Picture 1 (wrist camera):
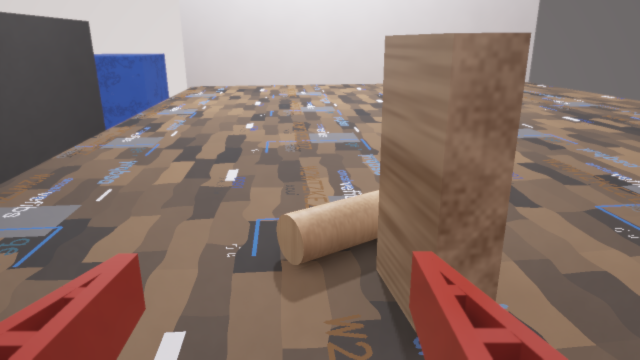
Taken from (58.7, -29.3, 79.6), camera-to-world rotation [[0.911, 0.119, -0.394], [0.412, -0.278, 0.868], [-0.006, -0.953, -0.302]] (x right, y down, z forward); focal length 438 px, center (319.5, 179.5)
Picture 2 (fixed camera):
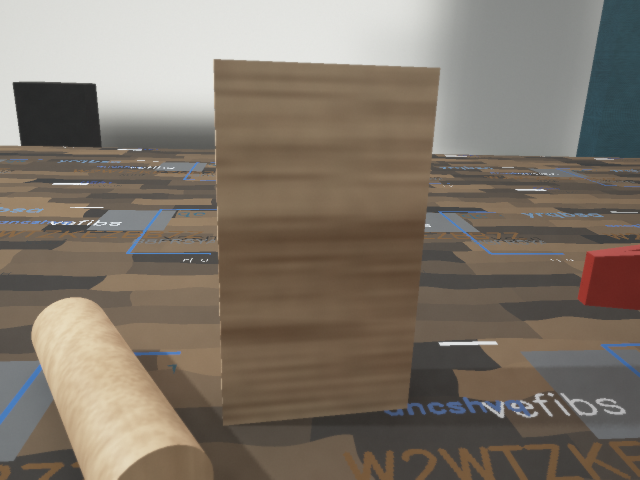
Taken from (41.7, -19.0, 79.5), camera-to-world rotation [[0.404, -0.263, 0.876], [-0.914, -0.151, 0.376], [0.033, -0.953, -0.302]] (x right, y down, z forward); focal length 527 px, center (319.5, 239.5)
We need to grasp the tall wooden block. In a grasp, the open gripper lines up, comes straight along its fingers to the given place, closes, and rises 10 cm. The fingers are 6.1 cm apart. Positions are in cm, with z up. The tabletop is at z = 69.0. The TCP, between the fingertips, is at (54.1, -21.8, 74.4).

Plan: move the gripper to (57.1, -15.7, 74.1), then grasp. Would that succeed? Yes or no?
No
